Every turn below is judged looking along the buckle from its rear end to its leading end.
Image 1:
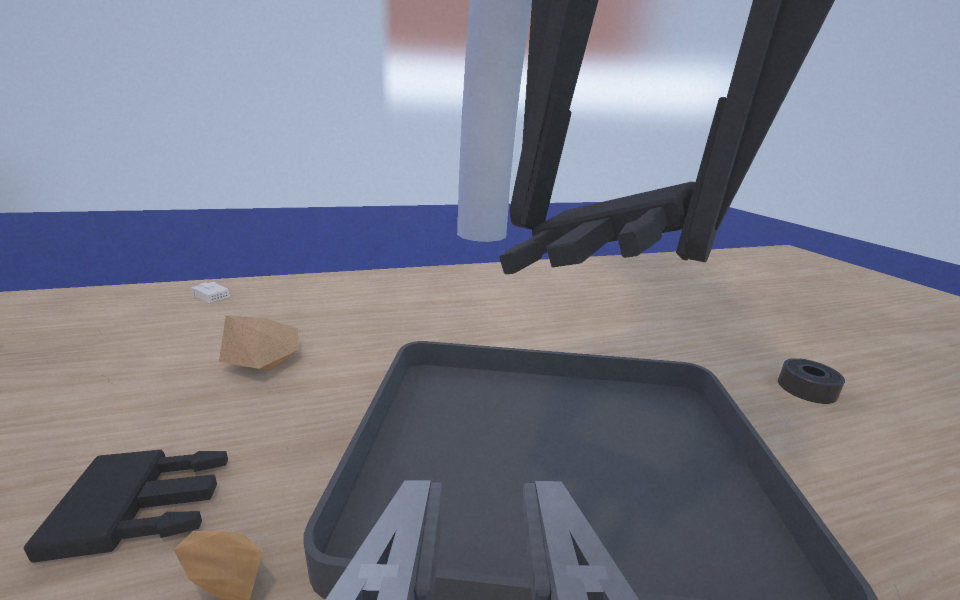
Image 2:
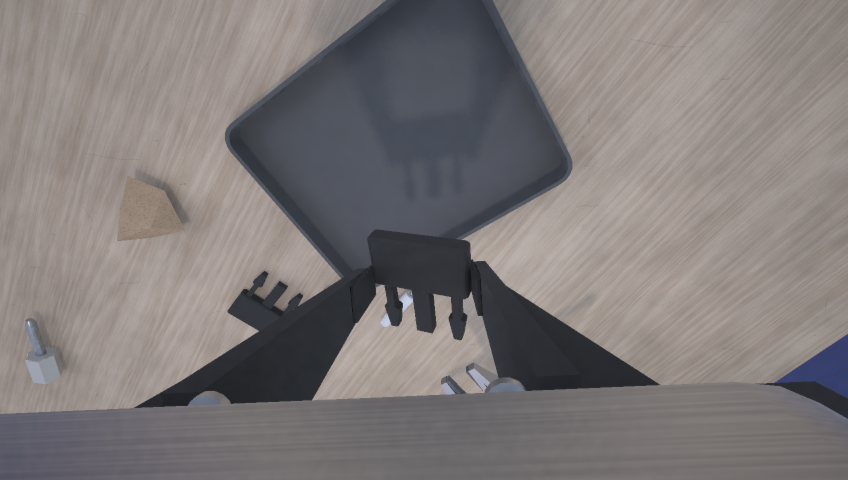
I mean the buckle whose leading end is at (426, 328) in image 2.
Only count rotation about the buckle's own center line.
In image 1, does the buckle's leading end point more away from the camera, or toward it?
Toward
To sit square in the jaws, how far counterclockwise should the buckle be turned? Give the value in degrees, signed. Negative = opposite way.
20
